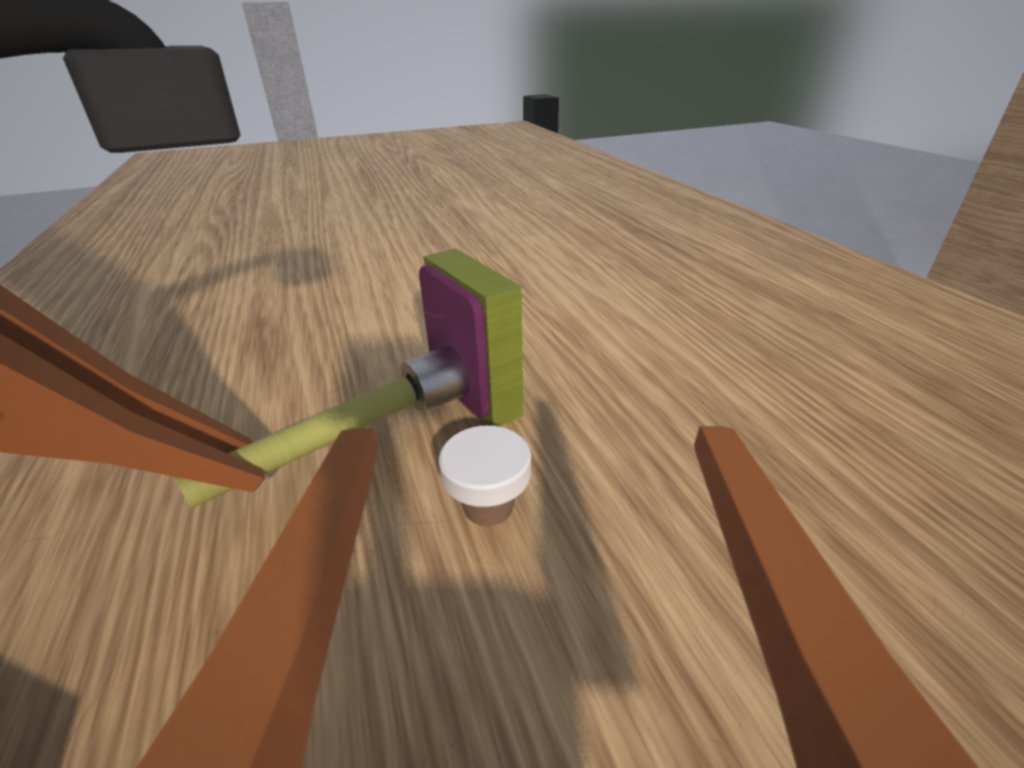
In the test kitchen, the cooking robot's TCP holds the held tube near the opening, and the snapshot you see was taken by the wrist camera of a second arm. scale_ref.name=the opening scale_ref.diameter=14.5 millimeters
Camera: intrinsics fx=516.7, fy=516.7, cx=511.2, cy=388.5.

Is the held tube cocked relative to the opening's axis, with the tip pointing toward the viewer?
no
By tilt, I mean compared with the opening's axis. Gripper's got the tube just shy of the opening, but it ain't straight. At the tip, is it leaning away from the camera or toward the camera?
Away
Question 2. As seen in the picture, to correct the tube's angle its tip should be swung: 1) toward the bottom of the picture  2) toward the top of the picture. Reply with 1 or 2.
1
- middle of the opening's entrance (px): (412, 387)
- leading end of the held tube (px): (408, 390)
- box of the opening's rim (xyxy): [406, 373, 419, 400]
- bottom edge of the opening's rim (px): (417, 400)
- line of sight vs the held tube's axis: 70°
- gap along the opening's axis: 2 mm
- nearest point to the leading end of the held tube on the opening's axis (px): (408, 388)
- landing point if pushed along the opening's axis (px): (412, 389)
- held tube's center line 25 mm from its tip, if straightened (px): (359, 409)
